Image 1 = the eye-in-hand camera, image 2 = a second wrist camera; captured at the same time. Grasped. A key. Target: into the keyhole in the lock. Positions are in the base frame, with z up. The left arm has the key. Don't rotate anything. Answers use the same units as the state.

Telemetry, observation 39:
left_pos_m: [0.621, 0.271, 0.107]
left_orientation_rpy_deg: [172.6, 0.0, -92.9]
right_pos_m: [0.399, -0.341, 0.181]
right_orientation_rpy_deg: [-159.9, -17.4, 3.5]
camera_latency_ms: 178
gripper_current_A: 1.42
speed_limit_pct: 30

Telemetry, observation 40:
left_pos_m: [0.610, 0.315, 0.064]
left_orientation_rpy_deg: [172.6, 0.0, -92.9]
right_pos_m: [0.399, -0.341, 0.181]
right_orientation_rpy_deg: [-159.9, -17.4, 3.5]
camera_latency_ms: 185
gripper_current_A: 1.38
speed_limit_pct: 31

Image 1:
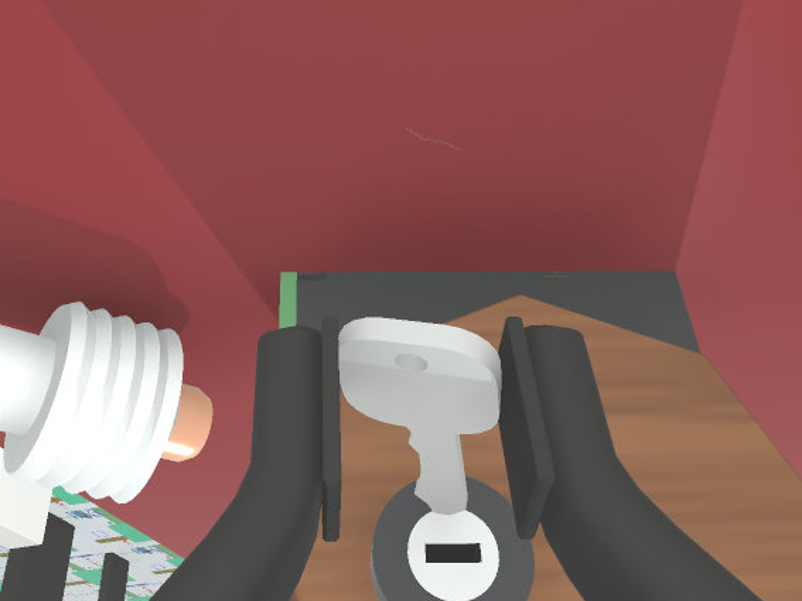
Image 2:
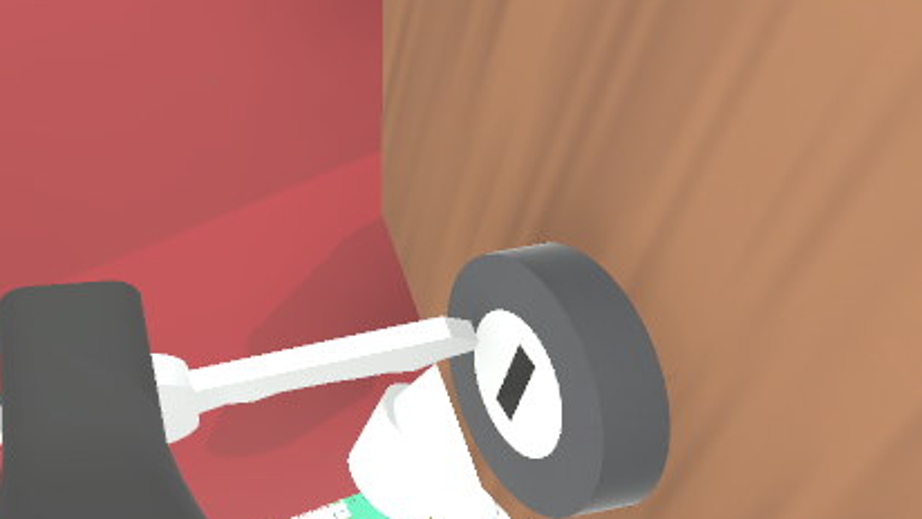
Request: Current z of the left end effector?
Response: 0.064

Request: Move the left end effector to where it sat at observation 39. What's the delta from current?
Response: [0.011, -0.044, 0.043]
